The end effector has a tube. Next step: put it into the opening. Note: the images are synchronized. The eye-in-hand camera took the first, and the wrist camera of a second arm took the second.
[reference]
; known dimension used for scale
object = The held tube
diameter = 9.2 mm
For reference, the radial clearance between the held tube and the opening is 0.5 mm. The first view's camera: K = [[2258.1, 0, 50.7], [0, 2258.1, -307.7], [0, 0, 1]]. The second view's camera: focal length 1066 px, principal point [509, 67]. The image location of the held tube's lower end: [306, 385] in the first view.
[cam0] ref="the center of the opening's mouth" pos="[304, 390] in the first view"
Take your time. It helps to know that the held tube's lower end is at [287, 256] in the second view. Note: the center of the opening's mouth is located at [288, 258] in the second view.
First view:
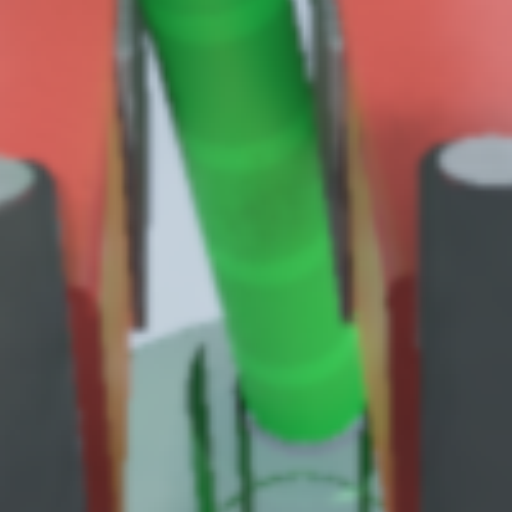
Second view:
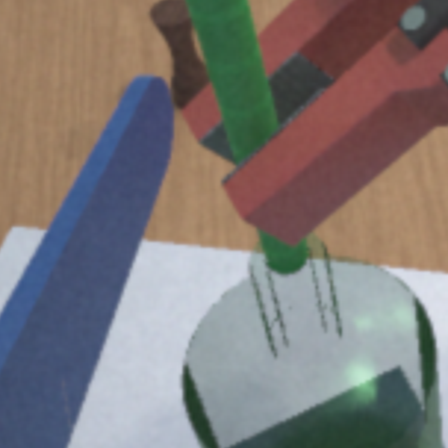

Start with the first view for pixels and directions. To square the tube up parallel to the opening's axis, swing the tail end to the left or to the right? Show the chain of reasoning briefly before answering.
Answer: Lower end at [306, 385]
30 mm back along its center line: [248, 135]
If it were straight, that would be at [302, 151]
The difference has a component of 53.7 px to the left
At about 15.84 px/mm, that's 53.7 / 15.84 = 3.4 mm
Its tail end leans asin(3.4 / 30) = 7° that way, so its lower end points to the right
So: right
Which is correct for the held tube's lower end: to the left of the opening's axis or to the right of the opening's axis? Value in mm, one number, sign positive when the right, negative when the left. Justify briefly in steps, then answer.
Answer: Lower end at [306, 385], opening at [304, 390]
Gap along the axis ≈ 0.7 mm
Pushed straight in, it lands at [306, 390]
Its miss has a component of 2.0 px to the right
Scale that way ≈ 13.85 px/mm
Offset = 2.0 / 13.85 = 0.1 mm
So: 0.1
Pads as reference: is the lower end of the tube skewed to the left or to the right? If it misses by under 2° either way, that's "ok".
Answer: right
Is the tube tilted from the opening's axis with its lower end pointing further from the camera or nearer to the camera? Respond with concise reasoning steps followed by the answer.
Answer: Lower end at [306, 385]
30 mm back along its center line: [248, 135]
If it were straight, that would be at [302, 151]
The difference has a component of 17.7 px further from the camera
At about 13.35 px/mm, that's 17.7 / 13.35 = 1.3 mm
Its tail end leans asin(1.3 / 30) = 2° that way, so its lower end points nearer to the camera
So: nearer
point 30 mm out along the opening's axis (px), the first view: [300, 157]
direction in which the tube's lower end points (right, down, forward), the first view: [0.20, 0.73, 0.65]
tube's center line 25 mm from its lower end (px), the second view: [270, 195]
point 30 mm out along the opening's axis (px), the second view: [268, 169]
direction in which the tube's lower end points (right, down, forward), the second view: [-0.03, 0.62, 0.78]
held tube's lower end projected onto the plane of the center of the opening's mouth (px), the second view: [287, 258]
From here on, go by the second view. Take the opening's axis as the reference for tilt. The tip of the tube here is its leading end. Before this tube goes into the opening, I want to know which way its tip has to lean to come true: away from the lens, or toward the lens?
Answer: Toward the lens
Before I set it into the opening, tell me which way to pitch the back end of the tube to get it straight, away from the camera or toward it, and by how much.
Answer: Away from the camera by 7°
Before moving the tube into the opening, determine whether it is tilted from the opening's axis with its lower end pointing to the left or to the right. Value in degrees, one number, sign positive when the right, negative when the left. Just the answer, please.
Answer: 1
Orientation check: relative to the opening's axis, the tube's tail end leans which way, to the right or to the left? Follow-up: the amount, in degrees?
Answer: 1° left
